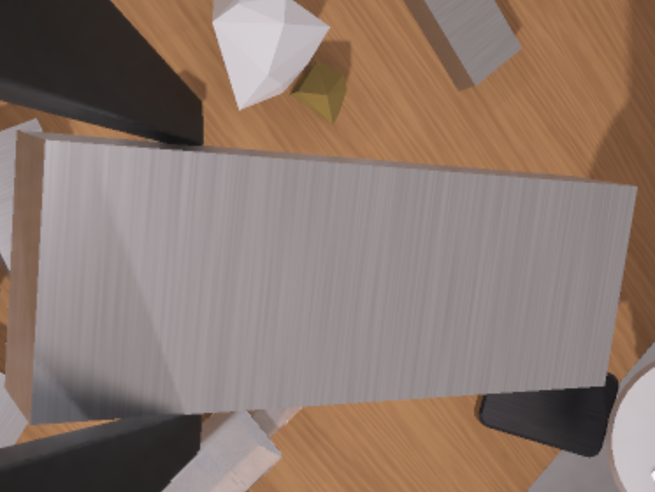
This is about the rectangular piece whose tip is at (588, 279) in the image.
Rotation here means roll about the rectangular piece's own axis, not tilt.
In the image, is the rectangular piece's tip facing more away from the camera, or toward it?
Away

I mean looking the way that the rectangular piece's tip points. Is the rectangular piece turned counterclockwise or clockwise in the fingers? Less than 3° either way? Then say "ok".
Clockwise

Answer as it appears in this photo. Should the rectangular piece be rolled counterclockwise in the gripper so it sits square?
Yes

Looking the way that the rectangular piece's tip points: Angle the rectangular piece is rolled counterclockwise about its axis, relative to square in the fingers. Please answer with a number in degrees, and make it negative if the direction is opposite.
-11
